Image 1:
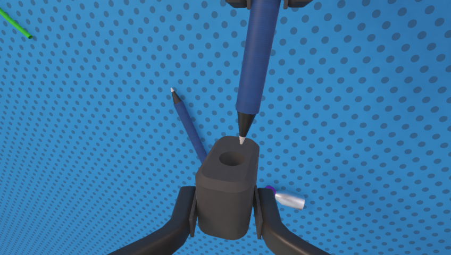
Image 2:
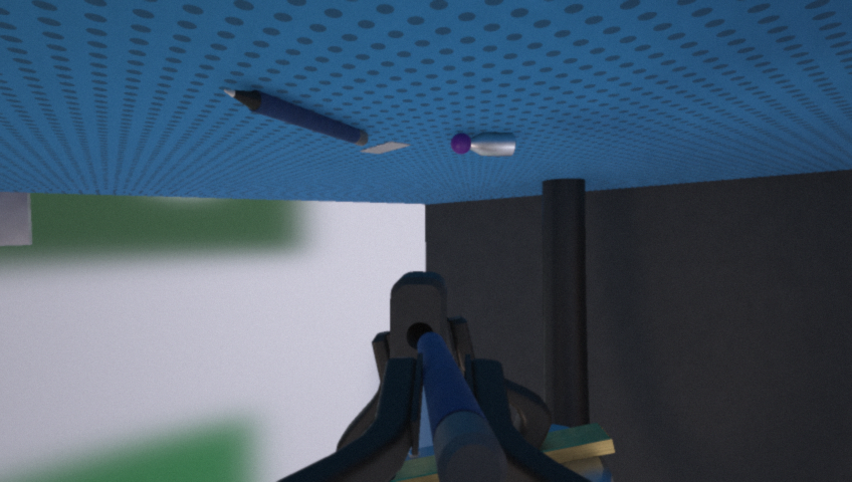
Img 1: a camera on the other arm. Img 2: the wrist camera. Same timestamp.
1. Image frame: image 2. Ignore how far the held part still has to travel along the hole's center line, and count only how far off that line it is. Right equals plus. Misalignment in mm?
3.2 mm
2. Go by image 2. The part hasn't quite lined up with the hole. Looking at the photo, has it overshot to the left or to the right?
It has overshot to the right.
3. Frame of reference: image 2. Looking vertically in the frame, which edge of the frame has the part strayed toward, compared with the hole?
The top edge
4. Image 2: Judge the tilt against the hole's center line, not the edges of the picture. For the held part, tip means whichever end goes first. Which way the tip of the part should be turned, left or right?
It should be turned to the right.
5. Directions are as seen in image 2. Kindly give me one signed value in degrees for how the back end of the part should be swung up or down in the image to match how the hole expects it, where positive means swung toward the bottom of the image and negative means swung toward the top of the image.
+5°
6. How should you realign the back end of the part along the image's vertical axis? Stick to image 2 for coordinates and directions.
Tilt it down
